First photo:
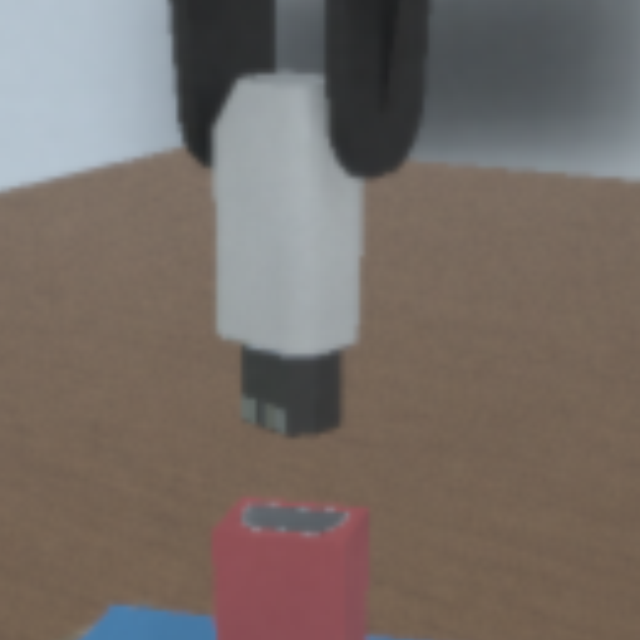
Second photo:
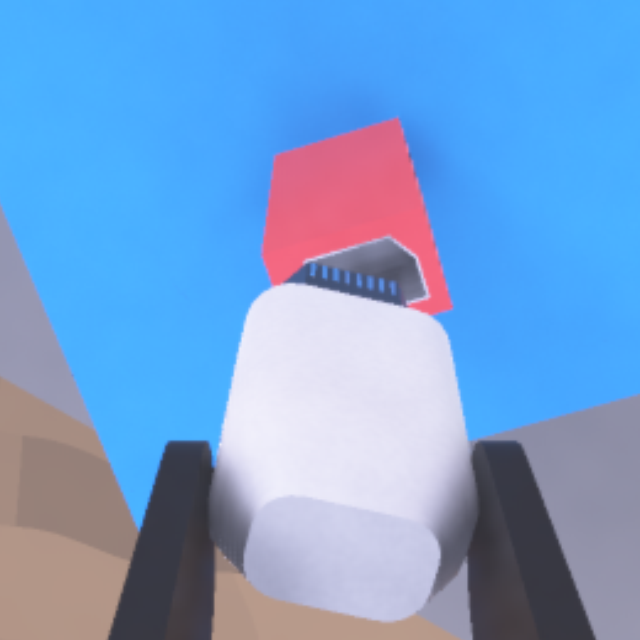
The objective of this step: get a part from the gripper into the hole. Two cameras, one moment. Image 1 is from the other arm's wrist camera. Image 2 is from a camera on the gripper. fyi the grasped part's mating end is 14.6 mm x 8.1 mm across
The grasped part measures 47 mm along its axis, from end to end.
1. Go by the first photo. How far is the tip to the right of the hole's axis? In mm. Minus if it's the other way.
-0.7

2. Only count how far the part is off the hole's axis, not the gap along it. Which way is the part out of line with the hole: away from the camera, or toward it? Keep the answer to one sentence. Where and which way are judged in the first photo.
It is out of line toward the camera.

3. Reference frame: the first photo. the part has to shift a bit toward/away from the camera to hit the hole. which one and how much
away, 4.5 mm

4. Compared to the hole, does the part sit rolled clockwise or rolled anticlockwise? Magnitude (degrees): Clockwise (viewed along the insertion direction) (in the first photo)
31 deg clockwise

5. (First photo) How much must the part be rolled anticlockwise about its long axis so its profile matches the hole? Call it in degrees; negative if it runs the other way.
+31

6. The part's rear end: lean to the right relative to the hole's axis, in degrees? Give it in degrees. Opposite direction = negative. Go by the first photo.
+1
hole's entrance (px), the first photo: [290, 519]
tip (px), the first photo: [285, 422]
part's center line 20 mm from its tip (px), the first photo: [286, 284]
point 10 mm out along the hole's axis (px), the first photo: [290, 457]
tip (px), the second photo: [344, 304]
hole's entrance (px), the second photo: [358, 281]
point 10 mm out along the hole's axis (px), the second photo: [360, 313]
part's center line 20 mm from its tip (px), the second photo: [343, 389]
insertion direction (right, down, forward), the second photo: [0.00, -0.32, 0.95]
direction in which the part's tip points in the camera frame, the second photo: [0.02, -0.33, 0.94]
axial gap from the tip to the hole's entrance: 17.0 mm
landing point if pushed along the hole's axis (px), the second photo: [341, 251]
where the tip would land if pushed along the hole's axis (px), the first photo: [286, 531]
